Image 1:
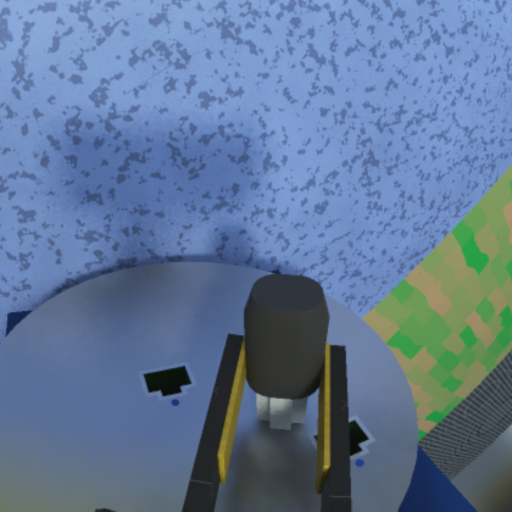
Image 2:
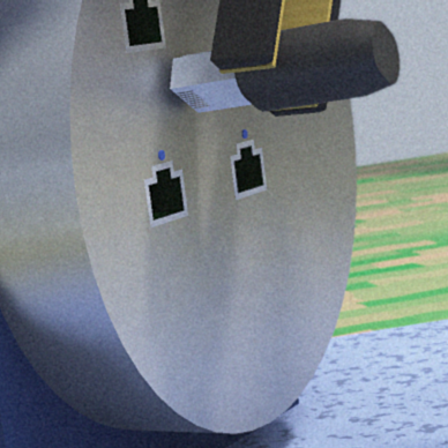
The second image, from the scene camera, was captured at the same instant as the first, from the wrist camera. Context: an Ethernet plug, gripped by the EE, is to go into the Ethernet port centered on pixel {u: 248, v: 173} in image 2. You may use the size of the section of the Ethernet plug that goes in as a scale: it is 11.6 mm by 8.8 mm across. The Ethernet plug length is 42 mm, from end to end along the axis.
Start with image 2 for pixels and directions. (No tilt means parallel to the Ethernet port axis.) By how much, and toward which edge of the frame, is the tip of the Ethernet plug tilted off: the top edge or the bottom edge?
2° toward the bottom edge

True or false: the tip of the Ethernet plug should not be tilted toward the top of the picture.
False

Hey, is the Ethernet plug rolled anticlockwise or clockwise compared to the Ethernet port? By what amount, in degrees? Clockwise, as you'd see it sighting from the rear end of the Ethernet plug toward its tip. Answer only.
clockwise, 30 deg

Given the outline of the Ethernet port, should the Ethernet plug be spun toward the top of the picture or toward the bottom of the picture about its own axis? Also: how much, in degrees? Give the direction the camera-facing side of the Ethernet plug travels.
down, 30 deg

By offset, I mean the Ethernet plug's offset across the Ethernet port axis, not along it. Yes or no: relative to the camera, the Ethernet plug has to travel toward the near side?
No

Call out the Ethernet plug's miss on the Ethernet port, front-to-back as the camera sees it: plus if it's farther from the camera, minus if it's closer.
-25.6 mm

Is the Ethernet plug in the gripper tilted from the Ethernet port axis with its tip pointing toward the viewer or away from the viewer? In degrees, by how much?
toward, 3 deg

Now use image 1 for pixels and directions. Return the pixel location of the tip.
[281, 411]

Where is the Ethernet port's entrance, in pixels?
[167, 379]

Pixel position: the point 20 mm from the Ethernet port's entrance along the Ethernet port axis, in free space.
[158, 328]

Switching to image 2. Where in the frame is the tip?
[184, 86]

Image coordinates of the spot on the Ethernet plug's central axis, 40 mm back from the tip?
[373, 54]

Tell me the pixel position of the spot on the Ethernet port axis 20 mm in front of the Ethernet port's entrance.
[333, 166]

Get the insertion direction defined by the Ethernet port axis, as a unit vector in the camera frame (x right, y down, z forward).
[-0.81, 0.03, 0.58]

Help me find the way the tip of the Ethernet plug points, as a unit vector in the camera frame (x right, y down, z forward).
[-0.84, 0.07, 0.54]

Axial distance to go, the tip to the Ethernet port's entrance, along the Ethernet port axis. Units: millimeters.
1.5 mm

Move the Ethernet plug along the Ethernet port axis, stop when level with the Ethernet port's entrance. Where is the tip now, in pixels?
[178, 86]

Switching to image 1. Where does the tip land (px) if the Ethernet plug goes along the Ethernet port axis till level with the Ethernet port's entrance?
[281, 414]
